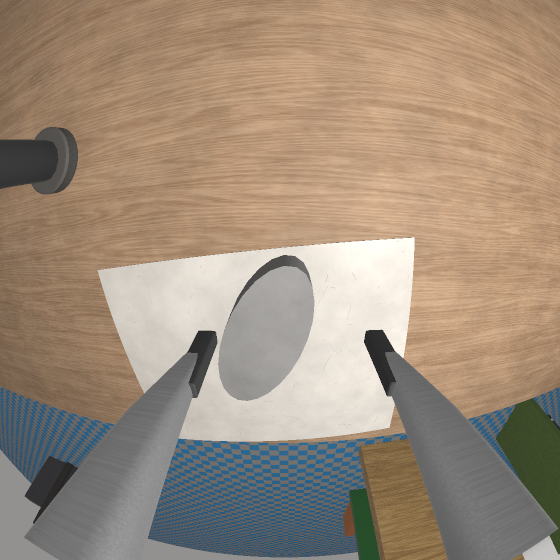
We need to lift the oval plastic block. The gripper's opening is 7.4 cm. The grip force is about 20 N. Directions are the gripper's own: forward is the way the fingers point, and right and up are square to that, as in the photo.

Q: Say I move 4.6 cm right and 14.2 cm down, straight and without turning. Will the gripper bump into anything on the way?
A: No.
